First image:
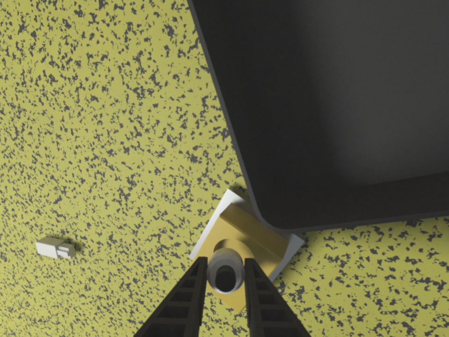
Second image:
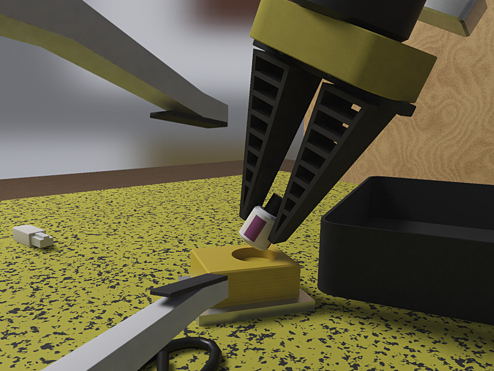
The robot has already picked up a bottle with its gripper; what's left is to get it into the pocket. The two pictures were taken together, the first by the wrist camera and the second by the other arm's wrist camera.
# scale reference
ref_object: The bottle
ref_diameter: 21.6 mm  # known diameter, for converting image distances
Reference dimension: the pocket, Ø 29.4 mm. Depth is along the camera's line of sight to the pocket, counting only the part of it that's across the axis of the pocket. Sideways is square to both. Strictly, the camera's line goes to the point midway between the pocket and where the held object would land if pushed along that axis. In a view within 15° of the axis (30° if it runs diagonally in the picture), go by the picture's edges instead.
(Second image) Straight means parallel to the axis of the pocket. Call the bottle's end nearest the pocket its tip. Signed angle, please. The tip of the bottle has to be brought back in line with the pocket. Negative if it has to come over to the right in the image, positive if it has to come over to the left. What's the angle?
-30.7°
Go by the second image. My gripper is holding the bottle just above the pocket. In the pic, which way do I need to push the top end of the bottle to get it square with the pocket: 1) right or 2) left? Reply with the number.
2
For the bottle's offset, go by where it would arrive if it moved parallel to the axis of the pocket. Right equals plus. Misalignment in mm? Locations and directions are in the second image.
-1.9 mm
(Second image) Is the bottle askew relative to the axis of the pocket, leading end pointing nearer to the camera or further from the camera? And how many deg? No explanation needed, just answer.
nearer, 2.9°
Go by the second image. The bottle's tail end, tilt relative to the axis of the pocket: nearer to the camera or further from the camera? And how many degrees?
further, 2.9°
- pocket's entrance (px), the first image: (233, 259)
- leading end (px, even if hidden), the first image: (226, 264)
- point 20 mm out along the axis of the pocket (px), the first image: (221, 277)
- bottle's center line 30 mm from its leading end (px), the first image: (225, 278)
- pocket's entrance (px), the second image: (254, 254)
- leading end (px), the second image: (251, 242)
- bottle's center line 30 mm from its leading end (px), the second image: (276, 203)
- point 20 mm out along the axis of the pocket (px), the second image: (255, 224)
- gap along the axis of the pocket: 7.1 mm
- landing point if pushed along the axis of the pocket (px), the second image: (251, 253)
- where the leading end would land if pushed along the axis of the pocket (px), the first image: (230, 258)
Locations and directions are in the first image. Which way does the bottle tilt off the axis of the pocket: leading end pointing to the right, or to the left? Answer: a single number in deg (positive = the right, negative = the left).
-7.9
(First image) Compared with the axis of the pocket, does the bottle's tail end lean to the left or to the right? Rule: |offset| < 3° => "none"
right
